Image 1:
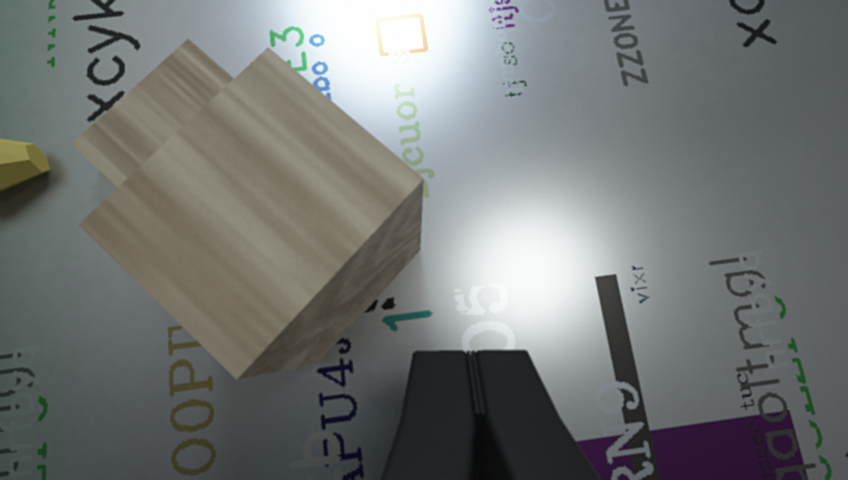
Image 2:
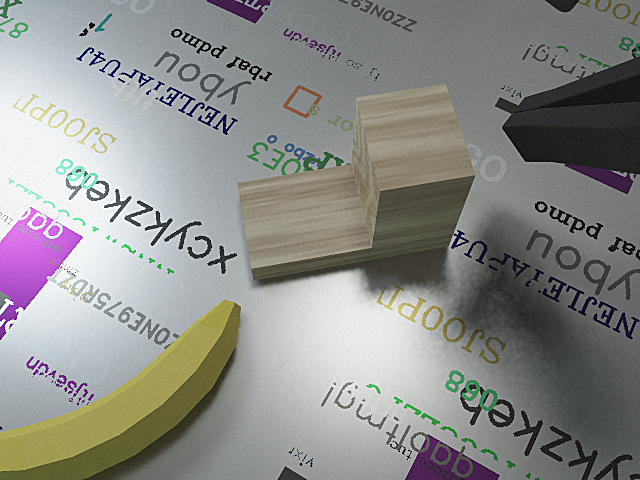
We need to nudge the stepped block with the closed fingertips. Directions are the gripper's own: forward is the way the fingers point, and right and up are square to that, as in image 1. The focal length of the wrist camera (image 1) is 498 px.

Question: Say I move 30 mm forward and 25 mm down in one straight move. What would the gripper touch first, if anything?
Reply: Nothing

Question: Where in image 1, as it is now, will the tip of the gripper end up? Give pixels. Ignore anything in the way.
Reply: (453, 379)

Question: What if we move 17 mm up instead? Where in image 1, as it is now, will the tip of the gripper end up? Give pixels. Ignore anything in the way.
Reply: (472, 323)

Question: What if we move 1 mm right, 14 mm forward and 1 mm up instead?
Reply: (464, 342)

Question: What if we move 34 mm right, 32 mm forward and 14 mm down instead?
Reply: (580, 340)

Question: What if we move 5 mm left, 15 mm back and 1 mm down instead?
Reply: (444, 464)

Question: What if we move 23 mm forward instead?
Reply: (458, 320)
